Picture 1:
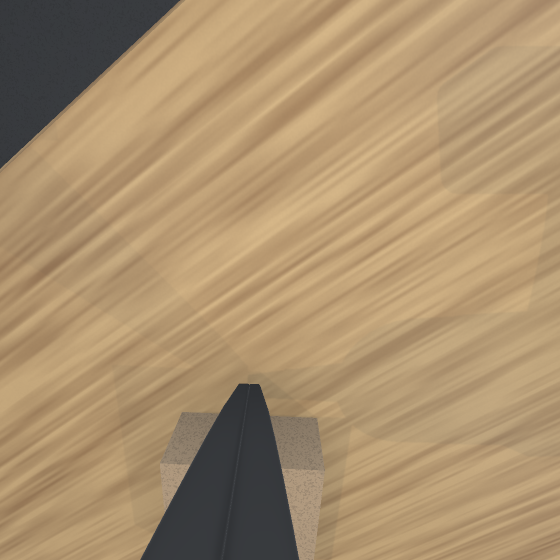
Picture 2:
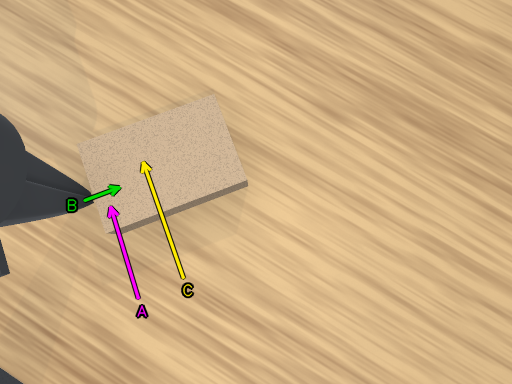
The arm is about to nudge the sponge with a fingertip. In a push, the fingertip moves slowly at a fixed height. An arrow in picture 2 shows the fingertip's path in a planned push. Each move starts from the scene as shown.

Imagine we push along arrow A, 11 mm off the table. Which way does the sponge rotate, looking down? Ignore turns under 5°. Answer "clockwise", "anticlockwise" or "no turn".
clockwise

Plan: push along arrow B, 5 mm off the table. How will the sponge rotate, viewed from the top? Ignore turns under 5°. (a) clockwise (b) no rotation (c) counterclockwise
b
